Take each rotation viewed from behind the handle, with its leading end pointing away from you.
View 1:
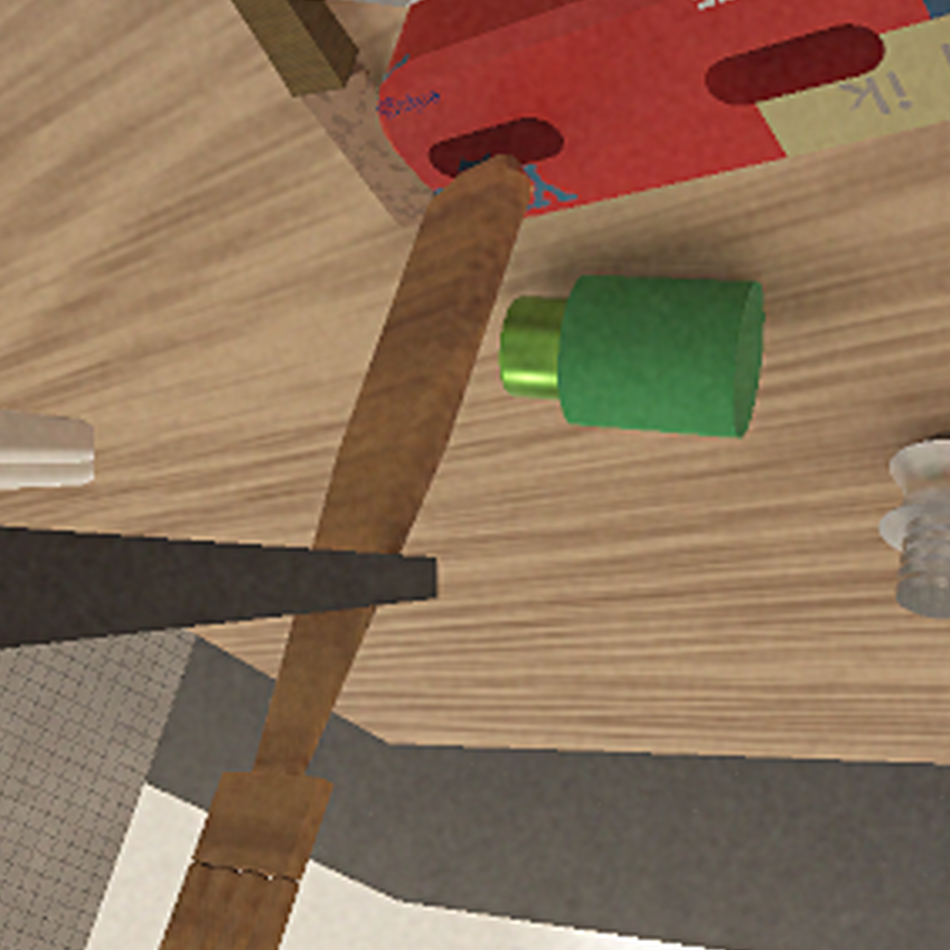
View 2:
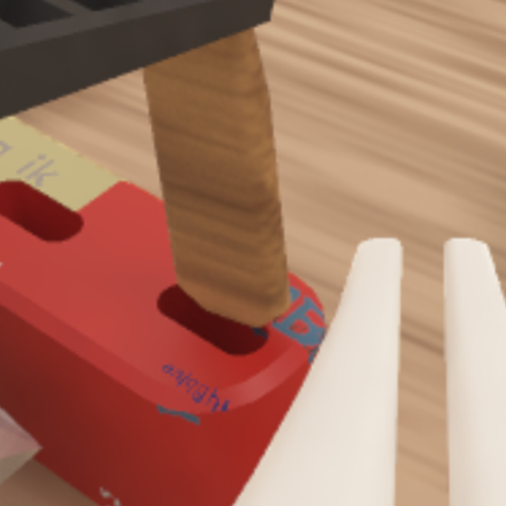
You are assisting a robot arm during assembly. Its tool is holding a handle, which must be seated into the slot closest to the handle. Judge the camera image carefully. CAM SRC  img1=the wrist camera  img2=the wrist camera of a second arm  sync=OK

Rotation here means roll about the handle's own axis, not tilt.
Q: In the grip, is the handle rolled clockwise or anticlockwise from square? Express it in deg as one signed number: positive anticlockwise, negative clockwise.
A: 13

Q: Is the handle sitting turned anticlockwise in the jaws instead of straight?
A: Yes
